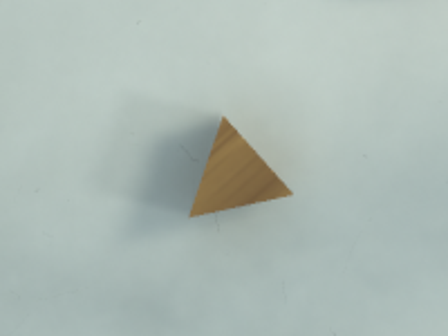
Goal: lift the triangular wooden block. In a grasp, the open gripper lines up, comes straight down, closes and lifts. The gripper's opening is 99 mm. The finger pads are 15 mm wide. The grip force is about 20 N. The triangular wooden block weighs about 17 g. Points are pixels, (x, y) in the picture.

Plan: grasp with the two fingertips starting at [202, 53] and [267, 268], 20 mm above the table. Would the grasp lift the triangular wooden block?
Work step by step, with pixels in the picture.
Way in: clear.
The fingers overlap it by 11 mm from their tips.
Width at the pads: 40 mm
Once gripped, the pads press on it head-on.
Weight: about 17 g
Center of mass: [235, 175], 6 mm horizontally from the middle of where it's gripped
The pads can hold that.
Answer: Yes.
